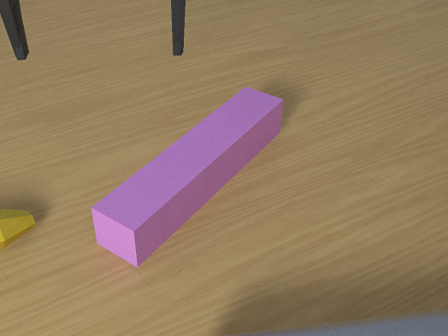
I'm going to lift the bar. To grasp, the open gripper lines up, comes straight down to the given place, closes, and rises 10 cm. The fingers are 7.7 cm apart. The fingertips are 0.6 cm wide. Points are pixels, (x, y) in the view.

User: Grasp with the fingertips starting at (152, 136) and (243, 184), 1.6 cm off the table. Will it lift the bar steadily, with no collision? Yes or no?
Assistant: Yes
